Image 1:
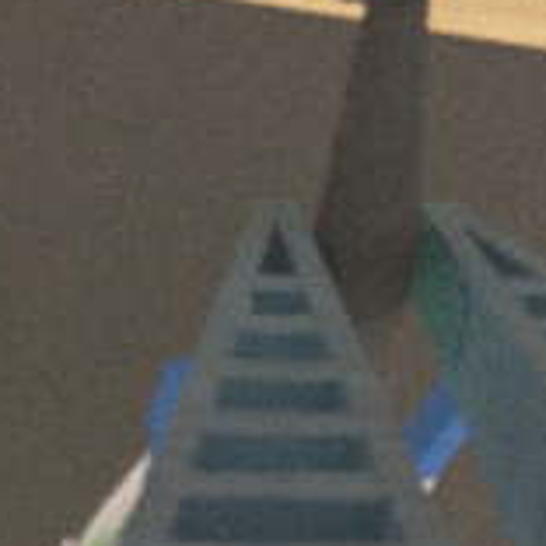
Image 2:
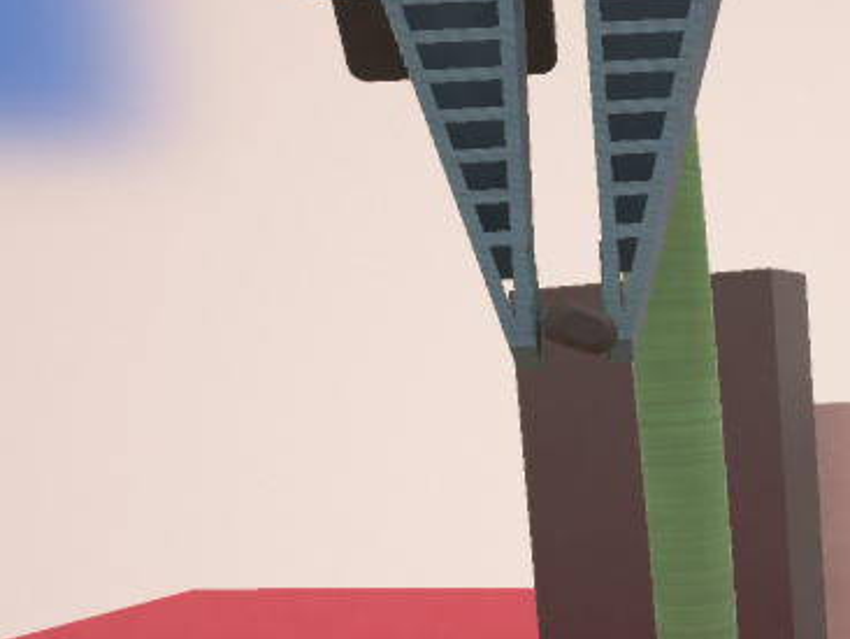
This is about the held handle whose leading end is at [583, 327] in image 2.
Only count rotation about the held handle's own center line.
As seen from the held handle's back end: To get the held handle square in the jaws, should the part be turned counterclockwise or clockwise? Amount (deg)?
clockwise, 22.8 degrees
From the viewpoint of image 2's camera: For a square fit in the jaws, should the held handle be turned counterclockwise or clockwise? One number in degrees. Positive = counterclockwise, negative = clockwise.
+22.8
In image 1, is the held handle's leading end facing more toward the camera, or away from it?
away
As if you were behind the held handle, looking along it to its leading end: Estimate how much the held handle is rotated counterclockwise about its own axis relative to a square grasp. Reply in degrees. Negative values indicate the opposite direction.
+22.8
